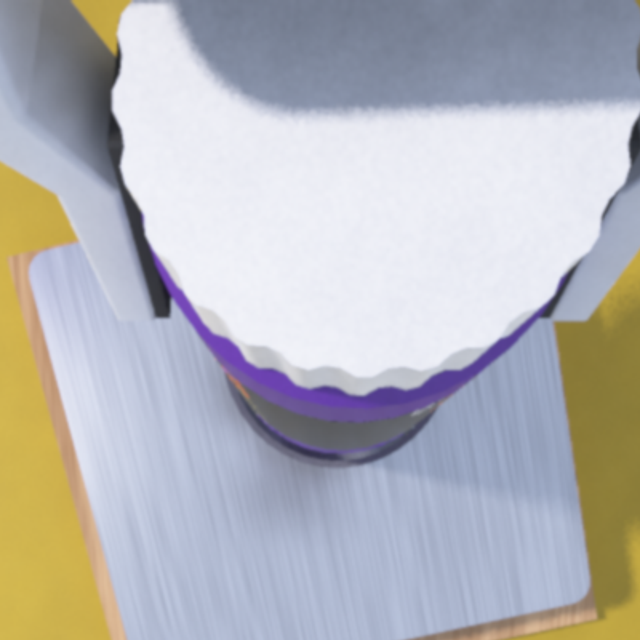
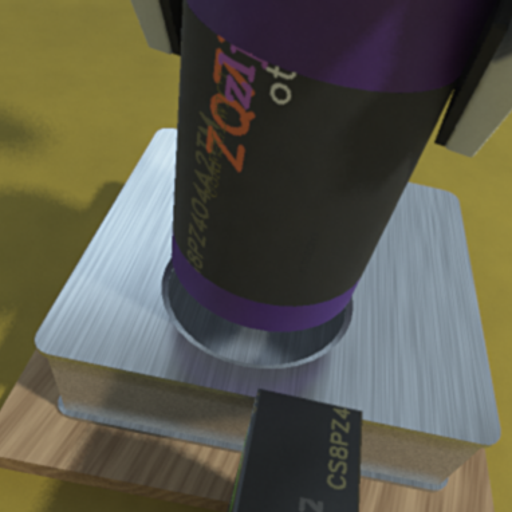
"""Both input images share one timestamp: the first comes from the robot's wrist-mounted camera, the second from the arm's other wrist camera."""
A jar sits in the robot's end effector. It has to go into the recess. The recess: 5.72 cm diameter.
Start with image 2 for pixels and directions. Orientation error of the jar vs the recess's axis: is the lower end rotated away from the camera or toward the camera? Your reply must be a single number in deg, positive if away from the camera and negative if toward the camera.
+0.5
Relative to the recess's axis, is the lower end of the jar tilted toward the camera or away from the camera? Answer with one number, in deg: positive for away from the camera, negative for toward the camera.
+0.5
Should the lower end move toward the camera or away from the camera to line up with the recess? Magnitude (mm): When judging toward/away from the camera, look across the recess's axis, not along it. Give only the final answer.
0.0 mm
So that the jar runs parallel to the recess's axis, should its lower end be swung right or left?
Right
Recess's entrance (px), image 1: (338, 348)
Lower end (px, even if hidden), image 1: (341, 337)
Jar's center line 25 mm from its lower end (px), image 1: (345, 307)
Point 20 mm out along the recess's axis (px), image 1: (344, 328)
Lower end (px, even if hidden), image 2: (265, 261)
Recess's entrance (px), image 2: (259, 288)
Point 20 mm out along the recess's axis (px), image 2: (269, 240)
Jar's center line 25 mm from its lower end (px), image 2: (283, 193)
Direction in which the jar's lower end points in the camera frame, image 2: [-0.20, 0.61, 0.76]
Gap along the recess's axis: 11.7 mm
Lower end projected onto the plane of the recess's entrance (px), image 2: (259, 288)
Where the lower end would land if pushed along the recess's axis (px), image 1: (338, 348)
